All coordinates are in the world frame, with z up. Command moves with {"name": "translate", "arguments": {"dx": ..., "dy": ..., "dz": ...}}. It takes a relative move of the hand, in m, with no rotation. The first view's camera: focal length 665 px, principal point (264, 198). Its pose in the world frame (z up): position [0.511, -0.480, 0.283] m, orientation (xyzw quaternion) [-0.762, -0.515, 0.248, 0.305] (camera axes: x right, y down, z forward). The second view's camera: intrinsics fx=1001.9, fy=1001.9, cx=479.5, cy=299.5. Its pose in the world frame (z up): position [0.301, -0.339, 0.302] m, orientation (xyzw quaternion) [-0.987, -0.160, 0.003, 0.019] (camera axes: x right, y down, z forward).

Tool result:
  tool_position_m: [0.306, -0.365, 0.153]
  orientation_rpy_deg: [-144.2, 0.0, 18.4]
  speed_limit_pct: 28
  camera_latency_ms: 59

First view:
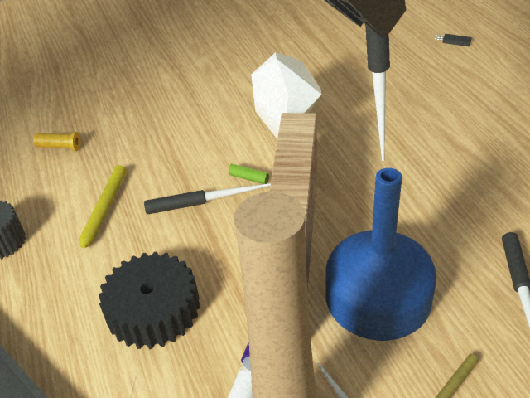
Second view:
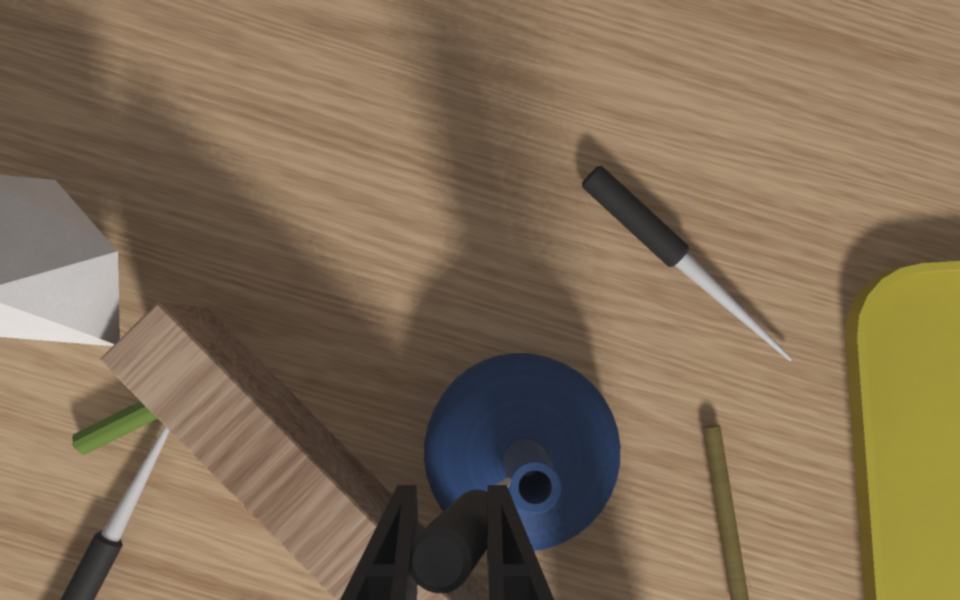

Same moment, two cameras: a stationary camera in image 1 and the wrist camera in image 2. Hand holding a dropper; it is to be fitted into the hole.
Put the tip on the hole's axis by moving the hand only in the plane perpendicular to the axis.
{"name": "translate", "arguments": {"dx": 0.006, "dy": 0.000, "dz": 0.000}}
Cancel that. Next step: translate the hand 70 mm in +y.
{"name": "translate", "arguments": {"dx": 0.000, "dy": 0.070, "dz": 0.000}}
